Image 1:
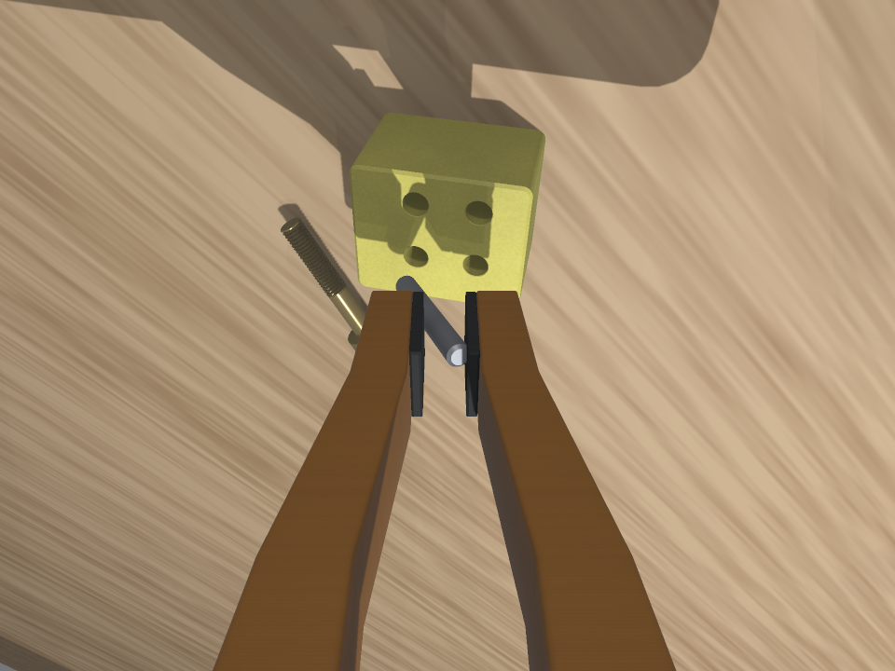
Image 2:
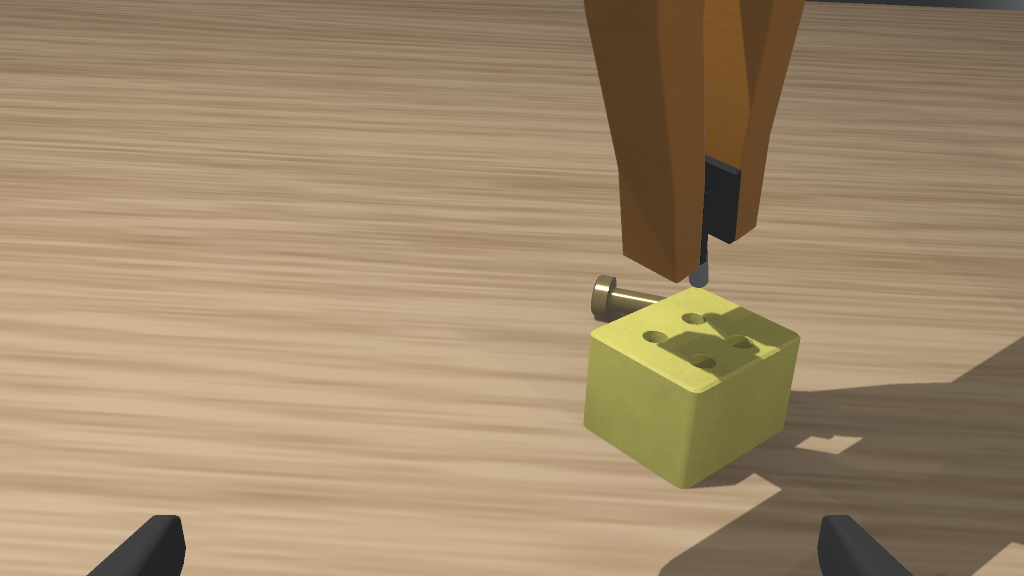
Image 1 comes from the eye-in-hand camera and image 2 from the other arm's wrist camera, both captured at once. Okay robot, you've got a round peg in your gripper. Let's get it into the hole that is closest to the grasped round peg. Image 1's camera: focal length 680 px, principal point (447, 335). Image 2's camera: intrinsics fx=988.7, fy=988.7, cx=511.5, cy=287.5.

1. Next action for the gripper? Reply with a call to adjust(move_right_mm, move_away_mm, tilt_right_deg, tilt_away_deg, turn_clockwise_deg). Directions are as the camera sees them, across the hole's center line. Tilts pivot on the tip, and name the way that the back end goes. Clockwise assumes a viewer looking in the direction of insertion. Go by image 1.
adjust(-0.2, 0.1, -24, 26, 0)
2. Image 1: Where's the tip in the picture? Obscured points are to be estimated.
(405, 284)
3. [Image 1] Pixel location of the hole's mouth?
(415, 257)
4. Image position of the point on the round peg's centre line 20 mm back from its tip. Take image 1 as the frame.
(427, 314)
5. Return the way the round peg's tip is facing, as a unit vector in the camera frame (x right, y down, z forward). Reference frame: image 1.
[-0.33, -0.44, 0.83]
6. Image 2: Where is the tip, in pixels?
(698, 280)
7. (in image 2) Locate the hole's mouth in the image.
(694, 318)
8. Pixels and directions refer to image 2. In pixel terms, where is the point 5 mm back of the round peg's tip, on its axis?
(698, 272)
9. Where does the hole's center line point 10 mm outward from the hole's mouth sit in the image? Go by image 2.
(698, 288)
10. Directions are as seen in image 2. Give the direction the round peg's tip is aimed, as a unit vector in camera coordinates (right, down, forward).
[0.19, 0.49, 0.85]
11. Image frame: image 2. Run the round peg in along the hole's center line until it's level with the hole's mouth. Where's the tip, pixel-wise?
(693, 318)
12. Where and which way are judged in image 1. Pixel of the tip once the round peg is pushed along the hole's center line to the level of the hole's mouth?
(416, 257)
